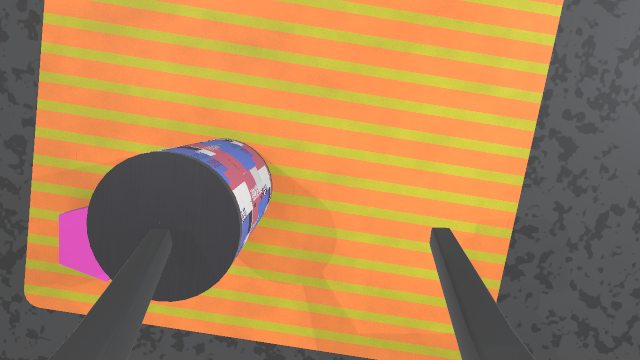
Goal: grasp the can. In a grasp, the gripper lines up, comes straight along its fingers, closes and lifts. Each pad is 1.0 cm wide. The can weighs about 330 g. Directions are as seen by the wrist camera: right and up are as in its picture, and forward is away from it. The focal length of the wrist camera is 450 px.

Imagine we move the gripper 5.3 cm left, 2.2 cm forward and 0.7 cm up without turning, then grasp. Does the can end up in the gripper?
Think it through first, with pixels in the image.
Open fingertips: (69, 215) and (301, 213)
Their height above the table: 11.1 cm
Way in: clear.
The fingers overlap it by 1.5 cm from their tips.
Width at the pads: 6.5 cm
Once gripped, the pads press on it head-on.
Weight: about 330 g
Center of mass: (201, 202)
The pads can hold that.
Answer: Yes
